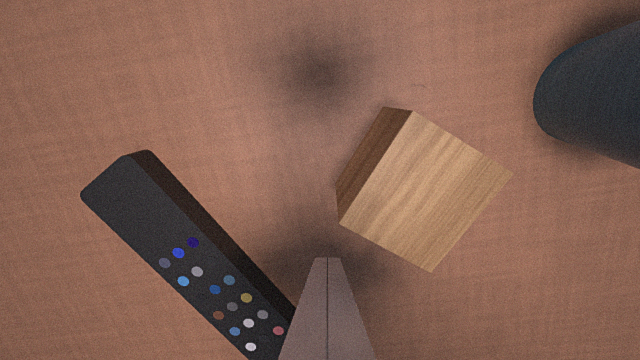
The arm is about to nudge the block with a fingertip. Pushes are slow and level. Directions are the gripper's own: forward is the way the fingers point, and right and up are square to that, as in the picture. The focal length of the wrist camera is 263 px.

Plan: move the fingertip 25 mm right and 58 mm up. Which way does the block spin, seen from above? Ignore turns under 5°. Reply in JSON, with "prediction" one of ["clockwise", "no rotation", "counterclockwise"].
{"prediction": "clockwise"}
